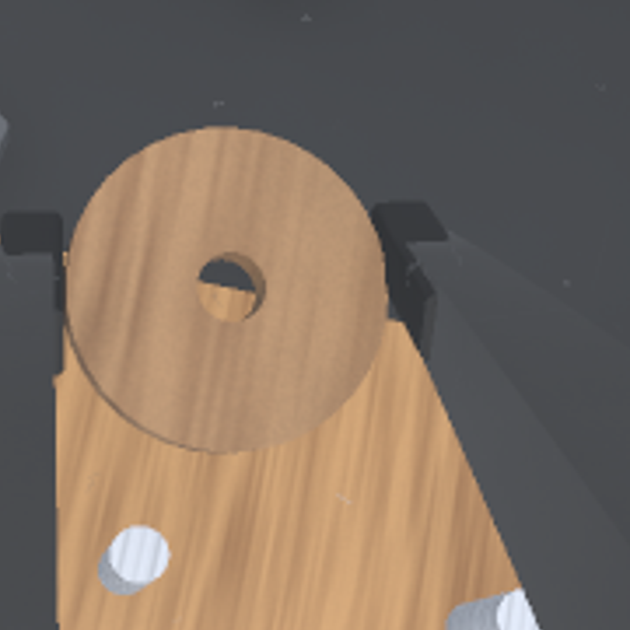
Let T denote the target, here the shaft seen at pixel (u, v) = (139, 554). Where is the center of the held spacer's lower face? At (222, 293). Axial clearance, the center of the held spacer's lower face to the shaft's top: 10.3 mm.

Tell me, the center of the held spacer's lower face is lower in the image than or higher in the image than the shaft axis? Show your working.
Leading end at (222, 293), shaft at (139, 554)
Gap along the axis ≈ 10.3 mm
Pushed straight on, it lands at (209, 316)
Its miss has a component of 237.9 px toward the top of the picture
Scale that way ≈ 7.27 px/mm
Offset = 237.9 / 7.27 = 32.7 mm
Answer: Higher
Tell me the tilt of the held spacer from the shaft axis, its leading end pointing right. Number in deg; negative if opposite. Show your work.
Leading end at (222, 293)
10 mm back along its center line: (241, 280)
If it were straight, that would be at (235, 267)
The difference has a component of 5.1 px right
At about 8.06 px/mm, that's 5.1 / 8.06 = 0.6 mm
Its rear end leans asin(0.6 / 10) = 3° that way, so its leading end points left
Answer: -3
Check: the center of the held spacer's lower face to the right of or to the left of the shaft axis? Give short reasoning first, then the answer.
Leading end at (222, 293), shaft at (139, 554)
Gap along the axis ≈ 10.3 mm
Pushed straight on, it lands at (209, 316)
Its miss has a component of 77.5 px right
Scale that way ≈ 7.53 px/mm
Offset = 77.5 / 7.53 = 10.3 mm
Answer: Right
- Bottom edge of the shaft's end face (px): (140, 583)
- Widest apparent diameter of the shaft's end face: 59 px
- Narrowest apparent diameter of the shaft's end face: 57 px
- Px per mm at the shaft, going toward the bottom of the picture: 7.5
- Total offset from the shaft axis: 34.3 mm
